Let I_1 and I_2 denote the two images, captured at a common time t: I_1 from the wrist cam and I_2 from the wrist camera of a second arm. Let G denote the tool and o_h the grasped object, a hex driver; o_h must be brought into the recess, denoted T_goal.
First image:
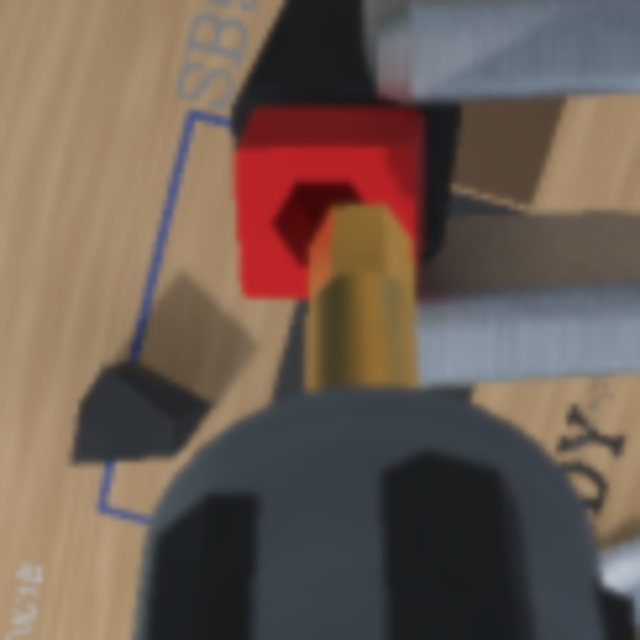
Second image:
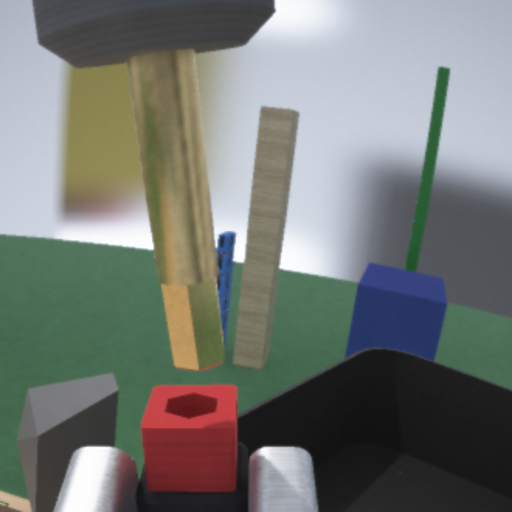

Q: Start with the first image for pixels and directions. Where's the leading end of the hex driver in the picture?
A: (360, 241)
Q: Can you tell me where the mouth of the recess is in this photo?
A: (324, 223)
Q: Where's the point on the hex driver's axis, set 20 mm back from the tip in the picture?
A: (364, 407)
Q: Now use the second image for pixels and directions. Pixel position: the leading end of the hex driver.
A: (200, 360)
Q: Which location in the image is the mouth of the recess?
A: (191, 405)
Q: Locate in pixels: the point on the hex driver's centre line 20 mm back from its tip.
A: (176, 181)
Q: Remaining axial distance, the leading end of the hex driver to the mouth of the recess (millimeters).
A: 7 mm
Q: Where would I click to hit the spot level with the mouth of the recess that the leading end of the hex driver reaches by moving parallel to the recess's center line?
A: (202, 416)
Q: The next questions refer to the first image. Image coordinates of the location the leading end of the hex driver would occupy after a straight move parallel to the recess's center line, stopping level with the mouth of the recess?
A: (370, 201)
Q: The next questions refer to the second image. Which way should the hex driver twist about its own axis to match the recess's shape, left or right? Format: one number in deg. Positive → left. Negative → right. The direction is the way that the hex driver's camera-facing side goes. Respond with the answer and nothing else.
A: 2.2
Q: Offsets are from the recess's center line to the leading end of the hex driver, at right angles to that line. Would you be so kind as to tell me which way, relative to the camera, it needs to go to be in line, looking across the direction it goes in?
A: Away from the camera
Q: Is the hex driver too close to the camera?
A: Yes.
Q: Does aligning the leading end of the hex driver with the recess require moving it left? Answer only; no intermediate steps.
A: Yes
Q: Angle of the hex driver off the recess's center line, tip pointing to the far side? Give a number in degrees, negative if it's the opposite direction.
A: 4.9
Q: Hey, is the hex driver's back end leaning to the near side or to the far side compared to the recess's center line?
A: Near side
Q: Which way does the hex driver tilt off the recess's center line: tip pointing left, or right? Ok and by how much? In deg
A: 5.4° right
